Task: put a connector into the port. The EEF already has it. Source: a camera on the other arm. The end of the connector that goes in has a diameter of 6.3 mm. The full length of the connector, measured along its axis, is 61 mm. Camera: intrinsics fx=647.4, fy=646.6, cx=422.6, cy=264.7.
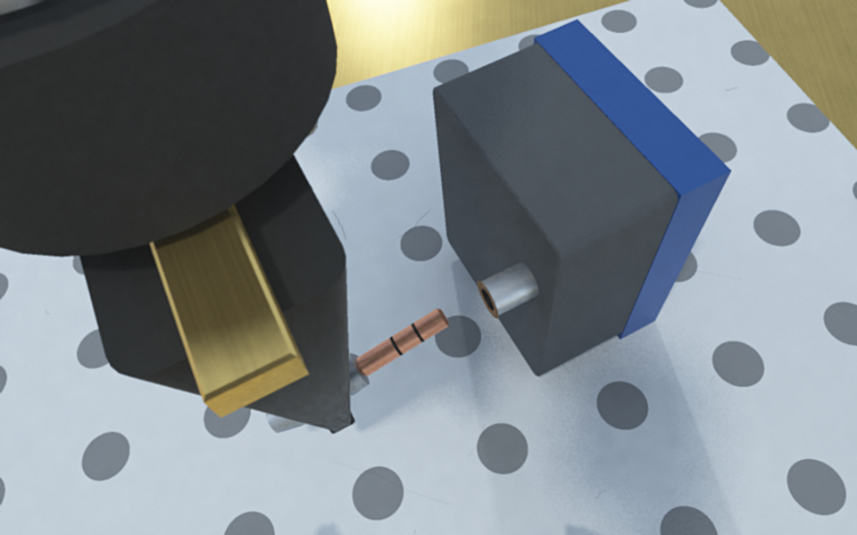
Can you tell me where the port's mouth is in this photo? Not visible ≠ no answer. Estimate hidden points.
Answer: (487, 299)

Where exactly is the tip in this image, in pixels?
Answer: (445, 315)

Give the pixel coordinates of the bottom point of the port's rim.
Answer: (493, 310)

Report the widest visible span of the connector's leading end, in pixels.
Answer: 15 px

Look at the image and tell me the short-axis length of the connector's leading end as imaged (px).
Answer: 1 px

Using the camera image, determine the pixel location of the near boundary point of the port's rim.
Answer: (490, 298)

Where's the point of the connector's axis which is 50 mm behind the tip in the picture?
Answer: (303, 403)

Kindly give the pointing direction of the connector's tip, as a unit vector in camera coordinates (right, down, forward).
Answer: [0.85, -0.53, -0.02]

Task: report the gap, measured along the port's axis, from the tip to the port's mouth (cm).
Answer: 1.0 cm

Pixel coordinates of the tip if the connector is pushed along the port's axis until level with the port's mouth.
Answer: (473, 301)

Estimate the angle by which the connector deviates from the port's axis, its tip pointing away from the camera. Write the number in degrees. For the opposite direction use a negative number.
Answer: -11

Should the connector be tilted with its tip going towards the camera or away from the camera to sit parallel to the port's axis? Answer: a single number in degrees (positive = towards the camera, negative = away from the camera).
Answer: -11

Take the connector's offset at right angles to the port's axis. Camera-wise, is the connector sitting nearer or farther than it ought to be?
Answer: farther

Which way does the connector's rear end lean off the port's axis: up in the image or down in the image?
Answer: Down

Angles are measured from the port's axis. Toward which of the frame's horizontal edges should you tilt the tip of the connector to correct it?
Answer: Toward the bottom edge
